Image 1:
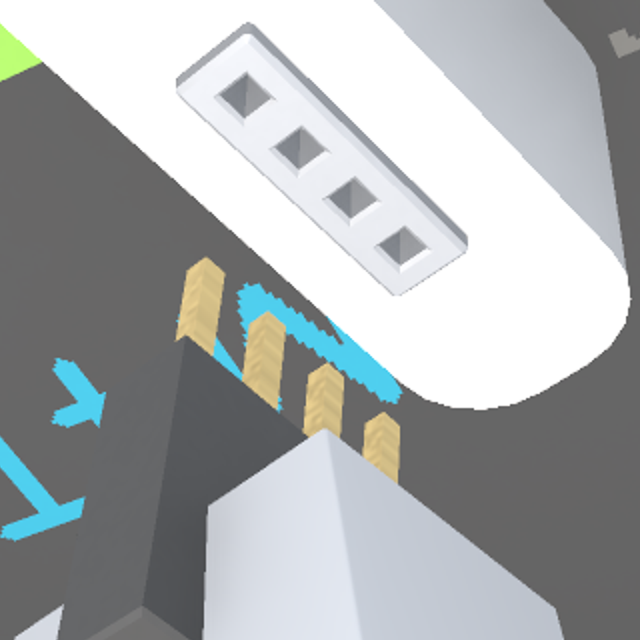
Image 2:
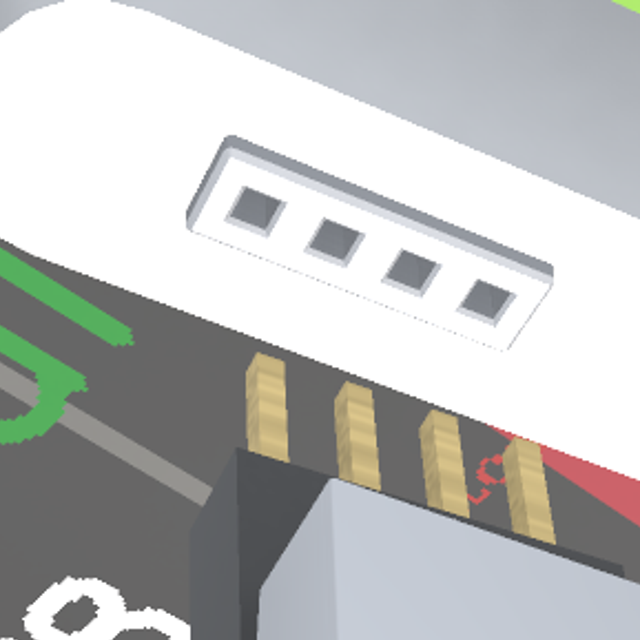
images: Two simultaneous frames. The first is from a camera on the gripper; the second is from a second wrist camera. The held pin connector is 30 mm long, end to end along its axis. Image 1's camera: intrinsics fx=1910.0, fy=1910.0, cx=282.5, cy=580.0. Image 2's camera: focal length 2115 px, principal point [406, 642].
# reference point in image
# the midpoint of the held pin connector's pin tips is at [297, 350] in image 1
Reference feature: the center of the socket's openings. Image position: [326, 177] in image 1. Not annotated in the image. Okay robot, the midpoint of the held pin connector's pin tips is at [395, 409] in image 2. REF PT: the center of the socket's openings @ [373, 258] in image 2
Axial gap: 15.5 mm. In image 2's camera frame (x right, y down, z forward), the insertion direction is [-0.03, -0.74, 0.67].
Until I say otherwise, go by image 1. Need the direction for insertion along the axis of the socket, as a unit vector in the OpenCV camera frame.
[0.03, -0.74, 0.67]
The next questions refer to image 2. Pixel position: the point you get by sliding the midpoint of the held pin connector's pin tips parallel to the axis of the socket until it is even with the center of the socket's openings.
[389, 234]
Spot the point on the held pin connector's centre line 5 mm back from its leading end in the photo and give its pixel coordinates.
[402, 472]
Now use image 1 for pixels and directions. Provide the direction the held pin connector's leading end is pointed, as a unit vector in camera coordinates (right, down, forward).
[0.07, -0.73, 0.68]
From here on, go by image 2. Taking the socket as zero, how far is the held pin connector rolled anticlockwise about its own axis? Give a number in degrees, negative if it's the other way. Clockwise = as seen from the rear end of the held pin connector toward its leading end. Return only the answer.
1
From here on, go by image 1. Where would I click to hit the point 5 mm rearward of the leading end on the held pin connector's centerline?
[291, 407]
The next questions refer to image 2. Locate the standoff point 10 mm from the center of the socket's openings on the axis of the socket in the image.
[376, 368]
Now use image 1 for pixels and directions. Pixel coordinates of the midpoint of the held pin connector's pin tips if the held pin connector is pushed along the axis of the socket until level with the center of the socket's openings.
[302, 193]
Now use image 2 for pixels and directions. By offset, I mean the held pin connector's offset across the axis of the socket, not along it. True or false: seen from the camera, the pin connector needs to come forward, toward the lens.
False
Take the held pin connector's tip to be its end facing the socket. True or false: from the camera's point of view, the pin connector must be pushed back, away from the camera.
True
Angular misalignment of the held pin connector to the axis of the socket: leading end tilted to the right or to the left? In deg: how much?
left, 2 degrees
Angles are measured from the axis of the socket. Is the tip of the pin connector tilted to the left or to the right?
The tip is tilted to the left.
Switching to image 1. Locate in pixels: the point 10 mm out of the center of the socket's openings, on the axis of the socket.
[324, 275]
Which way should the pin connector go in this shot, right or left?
It should go right.
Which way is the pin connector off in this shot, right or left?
It's off to the left.
